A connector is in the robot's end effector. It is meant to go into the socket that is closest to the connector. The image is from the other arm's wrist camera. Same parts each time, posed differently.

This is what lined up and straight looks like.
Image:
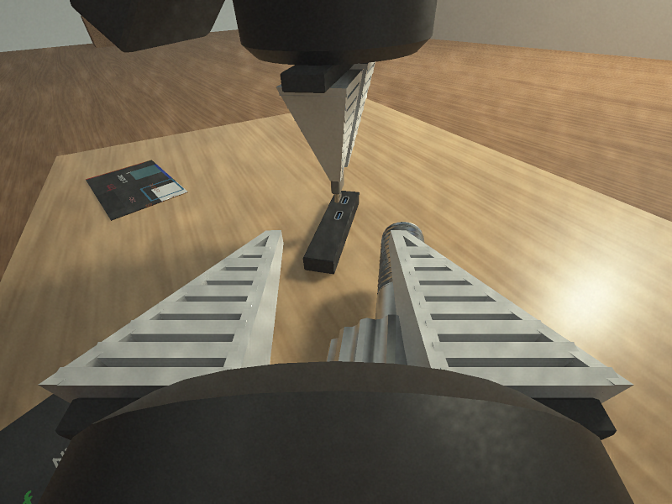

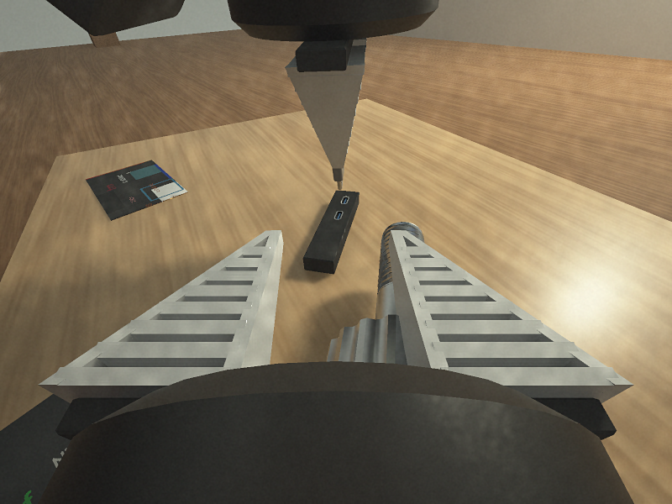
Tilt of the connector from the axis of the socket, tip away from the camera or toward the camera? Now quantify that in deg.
away, 5 deg

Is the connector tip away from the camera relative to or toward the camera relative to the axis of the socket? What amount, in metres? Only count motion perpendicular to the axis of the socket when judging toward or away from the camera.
toward, 0.0006 m

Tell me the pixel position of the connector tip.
[340, 186]

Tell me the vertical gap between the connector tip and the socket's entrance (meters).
0.0202 m

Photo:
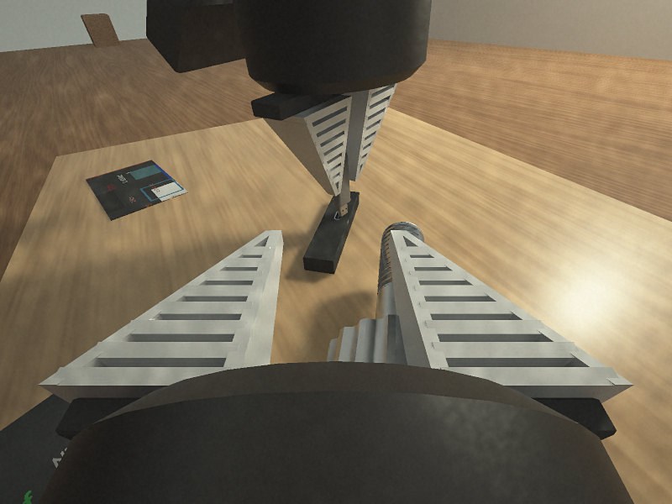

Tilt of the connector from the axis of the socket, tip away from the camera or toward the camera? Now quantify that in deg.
toward, 12 deg

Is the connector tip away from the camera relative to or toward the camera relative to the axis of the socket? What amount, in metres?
toward, 0.0005 m

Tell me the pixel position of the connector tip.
[343, 214]

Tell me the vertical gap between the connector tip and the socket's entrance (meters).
0.0008 m

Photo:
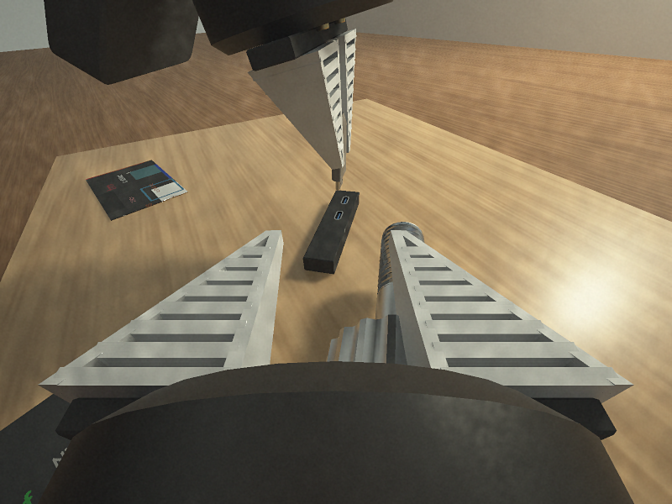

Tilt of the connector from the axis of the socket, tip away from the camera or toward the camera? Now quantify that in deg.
away, 6 deg

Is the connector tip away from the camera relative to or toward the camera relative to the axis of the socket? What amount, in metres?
toward, 0.0016 m

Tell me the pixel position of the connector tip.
[339, 186]

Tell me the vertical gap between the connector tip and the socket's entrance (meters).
0.0207 m

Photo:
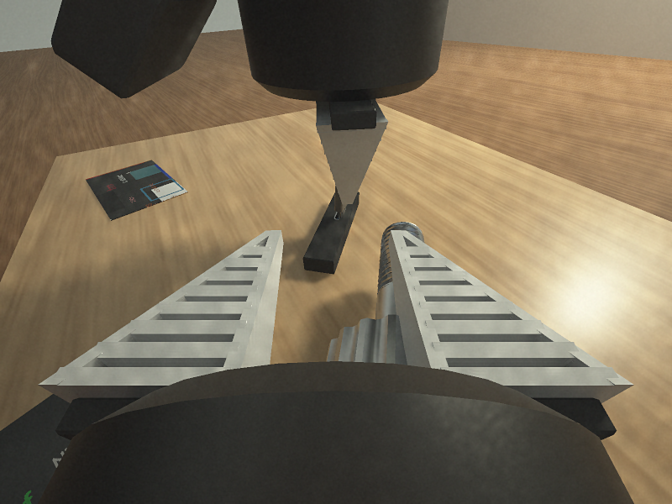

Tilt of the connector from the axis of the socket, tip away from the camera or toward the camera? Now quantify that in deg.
away, 11 deg

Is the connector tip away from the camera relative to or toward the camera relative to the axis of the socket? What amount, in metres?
toward, 0.0003 m

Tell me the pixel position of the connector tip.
[341, 214]

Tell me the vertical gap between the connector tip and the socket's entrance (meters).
0.0007 m
